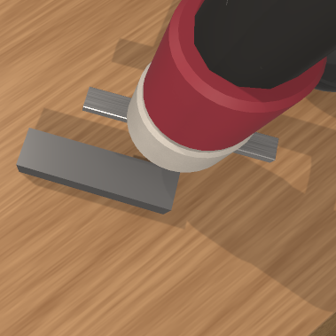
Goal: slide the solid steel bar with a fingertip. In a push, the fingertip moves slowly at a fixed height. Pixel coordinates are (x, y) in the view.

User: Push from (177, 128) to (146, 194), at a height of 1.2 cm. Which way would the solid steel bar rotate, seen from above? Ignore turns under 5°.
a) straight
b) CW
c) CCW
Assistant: b
